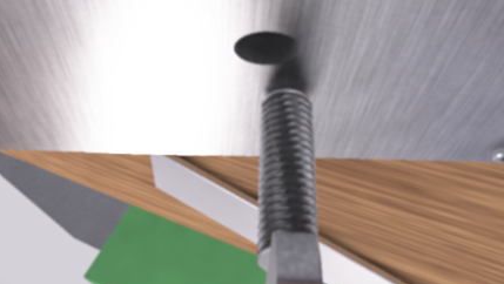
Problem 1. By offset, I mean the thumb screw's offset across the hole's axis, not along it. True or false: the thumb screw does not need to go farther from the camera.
True

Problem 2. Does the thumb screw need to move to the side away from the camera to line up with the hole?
No

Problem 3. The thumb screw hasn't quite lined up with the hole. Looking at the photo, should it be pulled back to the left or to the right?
It should be pulled back to the left.

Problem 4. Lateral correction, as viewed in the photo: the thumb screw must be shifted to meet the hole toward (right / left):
Left

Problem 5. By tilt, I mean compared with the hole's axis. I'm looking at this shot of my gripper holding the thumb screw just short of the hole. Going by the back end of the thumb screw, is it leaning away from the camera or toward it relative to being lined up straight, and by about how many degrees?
Toward the camera, 14.3°

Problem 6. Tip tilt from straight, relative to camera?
14.3° away from the camera.

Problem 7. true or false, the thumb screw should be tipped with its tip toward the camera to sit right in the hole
true
